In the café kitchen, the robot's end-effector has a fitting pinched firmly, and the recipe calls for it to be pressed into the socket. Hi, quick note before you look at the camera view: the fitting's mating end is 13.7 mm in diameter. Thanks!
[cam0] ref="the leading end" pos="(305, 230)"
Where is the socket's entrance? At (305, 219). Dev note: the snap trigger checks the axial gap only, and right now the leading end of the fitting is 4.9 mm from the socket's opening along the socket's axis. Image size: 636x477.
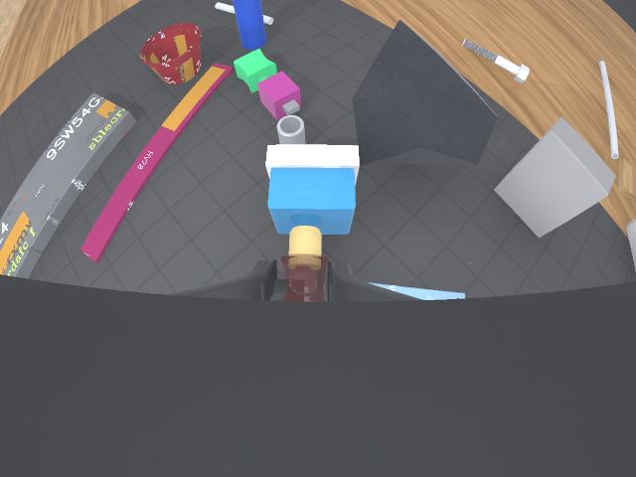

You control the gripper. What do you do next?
It's lined up and straight, so push it straight in.
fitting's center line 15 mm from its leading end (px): (304, 264)
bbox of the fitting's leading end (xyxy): [291, 225, 319, 234]
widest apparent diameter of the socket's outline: 33 px
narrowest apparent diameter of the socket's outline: 12 px
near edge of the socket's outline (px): (306, 213)
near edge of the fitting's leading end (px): (305, 225)
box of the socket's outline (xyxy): [289, 213, 322, 225]
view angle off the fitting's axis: 71°
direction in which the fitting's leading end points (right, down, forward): [0.01, -0.94, 0.33]
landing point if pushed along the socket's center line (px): (305, 219)
